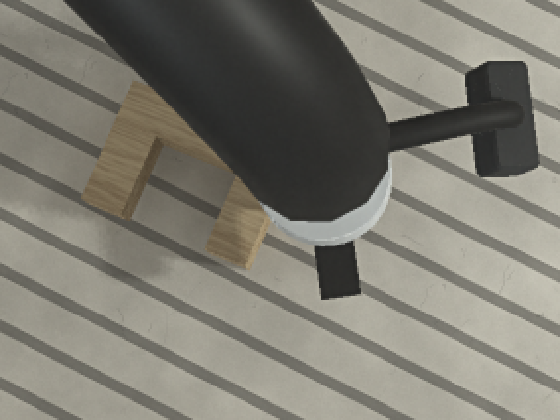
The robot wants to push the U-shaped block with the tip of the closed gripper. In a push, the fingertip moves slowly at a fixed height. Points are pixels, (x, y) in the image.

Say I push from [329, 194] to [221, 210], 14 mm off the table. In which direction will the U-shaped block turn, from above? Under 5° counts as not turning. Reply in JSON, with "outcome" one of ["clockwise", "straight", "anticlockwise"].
{"outcome": "clockwise"}
